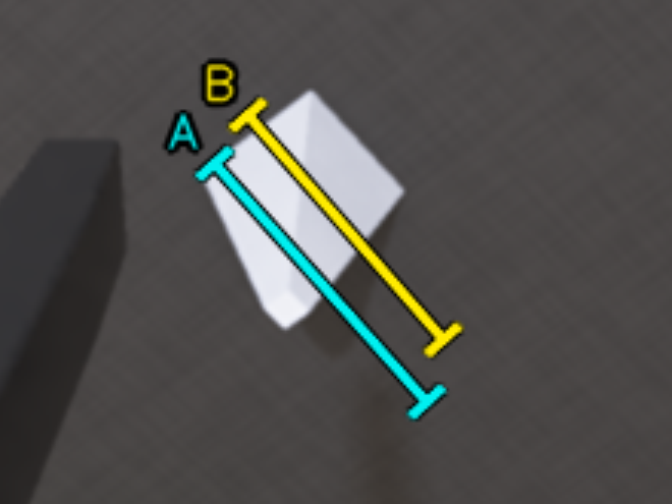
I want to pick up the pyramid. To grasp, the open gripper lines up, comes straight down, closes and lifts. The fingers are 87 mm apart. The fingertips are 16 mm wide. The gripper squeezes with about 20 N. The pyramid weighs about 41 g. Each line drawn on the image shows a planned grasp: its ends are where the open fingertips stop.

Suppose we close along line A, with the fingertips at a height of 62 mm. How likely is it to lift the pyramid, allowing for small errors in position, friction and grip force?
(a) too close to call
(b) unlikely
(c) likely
b
